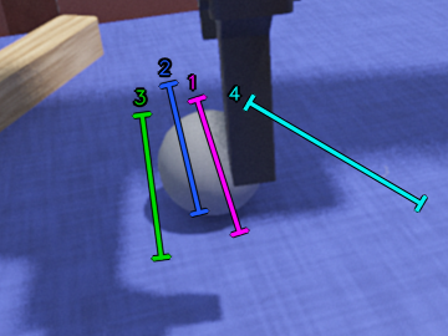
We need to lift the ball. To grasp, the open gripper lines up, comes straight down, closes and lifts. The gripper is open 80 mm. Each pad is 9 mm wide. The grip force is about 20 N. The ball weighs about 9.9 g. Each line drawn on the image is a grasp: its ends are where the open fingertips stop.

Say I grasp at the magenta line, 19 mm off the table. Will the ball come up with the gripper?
Yes.
